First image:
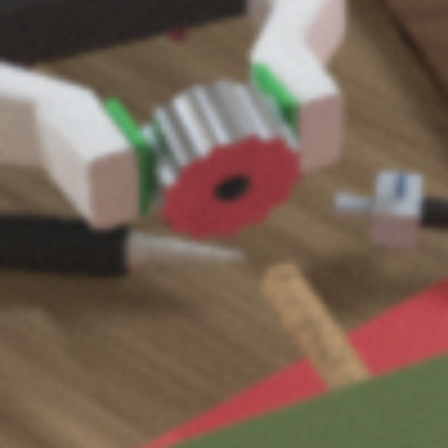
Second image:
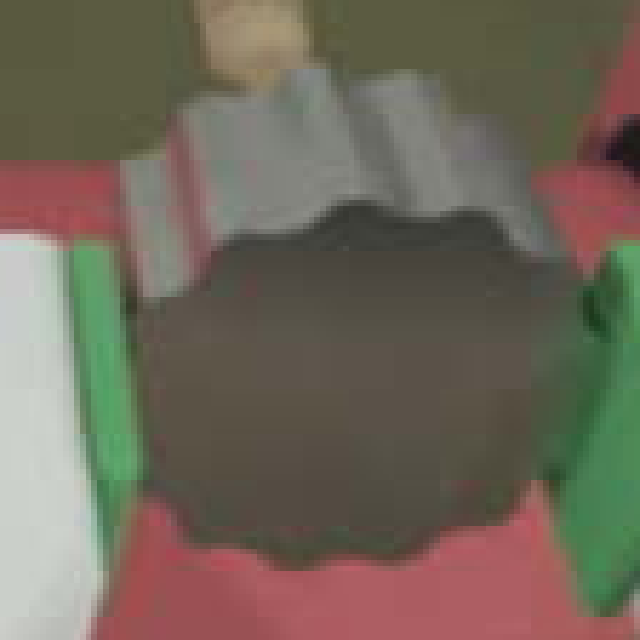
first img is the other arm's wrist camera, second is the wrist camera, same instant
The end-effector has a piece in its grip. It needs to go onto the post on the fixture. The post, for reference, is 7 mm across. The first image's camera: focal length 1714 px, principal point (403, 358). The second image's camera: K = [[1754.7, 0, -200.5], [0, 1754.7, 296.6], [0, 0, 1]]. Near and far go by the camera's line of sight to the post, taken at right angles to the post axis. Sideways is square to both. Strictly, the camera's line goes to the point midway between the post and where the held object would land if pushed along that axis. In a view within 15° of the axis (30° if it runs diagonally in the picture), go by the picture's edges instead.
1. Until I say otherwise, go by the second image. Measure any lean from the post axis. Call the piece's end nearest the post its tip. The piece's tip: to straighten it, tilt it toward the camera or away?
Toward, by 10°.
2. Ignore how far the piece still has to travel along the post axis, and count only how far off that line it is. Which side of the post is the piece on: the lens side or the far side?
the lens side
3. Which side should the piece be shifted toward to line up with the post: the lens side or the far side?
the far side
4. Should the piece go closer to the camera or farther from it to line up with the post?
Farther
